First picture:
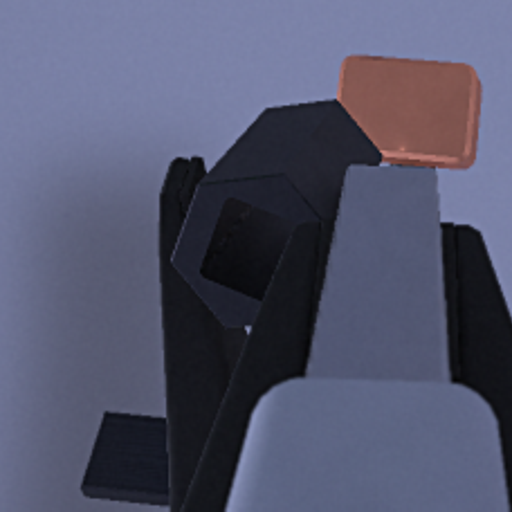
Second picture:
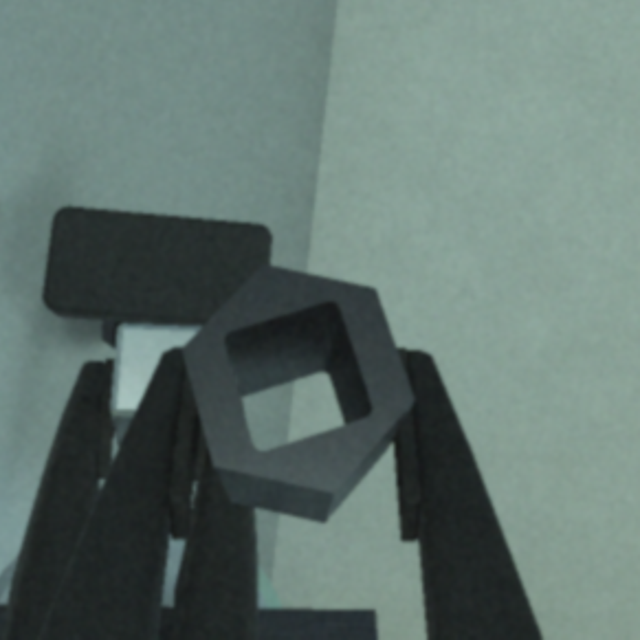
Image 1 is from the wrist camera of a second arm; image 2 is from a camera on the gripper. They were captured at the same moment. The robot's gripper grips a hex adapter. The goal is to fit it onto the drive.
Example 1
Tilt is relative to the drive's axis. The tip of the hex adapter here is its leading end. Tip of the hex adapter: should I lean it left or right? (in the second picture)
Left.

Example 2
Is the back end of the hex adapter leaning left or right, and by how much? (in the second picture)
Left, 7°

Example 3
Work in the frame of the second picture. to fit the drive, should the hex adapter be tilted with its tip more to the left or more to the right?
left

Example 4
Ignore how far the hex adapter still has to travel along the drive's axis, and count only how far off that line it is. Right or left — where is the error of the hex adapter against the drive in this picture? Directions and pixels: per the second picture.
Right

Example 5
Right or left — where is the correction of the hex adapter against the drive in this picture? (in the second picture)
Left

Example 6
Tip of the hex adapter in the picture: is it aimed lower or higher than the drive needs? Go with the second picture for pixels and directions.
lower

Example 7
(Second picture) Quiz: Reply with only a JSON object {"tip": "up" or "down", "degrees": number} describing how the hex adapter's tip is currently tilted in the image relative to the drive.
{"tip": "down", "degrees": 2}

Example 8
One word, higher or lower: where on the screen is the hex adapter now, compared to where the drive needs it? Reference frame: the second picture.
lower

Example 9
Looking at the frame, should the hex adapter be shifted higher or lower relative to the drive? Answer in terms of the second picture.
Higher

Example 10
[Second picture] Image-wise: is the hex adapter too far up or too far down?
Too far down

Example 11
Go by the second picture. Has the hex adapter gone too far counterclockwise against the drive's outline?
Yes

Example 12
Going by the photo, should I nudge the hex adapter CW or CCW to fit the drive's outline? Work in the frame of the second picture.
Nudge it 19° CW.

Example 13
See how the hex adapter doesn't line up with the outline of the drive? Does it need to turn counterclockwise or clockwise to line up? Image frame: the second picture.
clockwise
